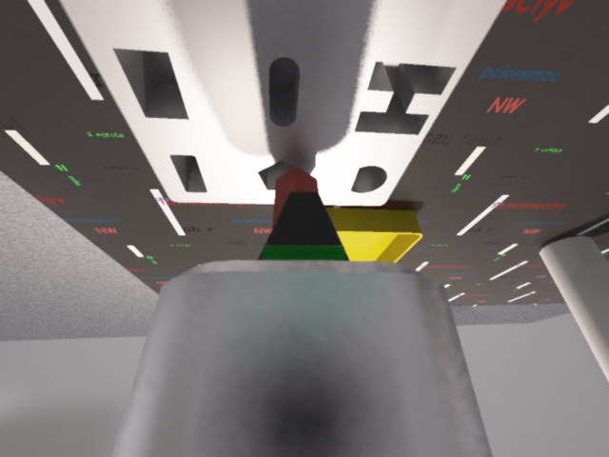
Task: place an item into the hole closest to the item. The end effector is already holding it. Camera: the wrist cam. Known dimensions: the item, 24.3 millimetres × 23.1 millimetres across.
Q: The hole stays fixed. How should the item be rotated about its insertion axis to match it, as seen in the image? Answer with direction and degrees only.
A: clockwise 5 degrees
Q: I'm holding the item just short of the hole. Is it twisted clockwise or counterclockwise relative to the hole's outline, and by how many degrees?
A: Counterclockwise, 5 degrees.
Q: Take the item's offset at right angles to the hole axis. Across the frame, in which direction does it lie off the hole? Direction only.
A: right
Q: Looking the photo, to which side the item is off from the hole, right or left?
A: Right
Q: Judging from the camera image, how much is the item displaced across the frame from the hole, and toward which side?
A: 9.3 mm toward the right
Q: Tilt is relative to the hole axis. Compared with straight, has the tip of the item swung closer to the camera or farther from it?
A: farther
